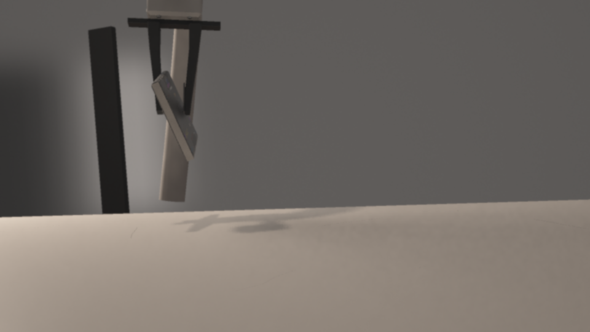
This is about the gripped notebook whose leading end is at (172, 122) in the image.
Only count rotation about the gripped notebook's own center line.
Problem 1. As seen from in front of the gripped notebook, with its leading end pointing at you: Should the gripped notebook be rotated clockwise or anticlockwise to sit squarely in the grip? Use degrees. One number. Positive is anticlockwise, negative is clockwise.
-24
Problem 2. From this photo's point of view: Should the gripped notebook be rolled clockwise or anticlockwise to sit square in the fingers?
clockwise
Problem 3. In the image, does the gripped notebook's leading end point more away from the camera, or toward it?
toward
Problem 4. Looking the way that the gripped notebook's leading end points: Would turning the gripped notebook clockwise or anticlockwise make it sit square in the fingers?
anticlockwise
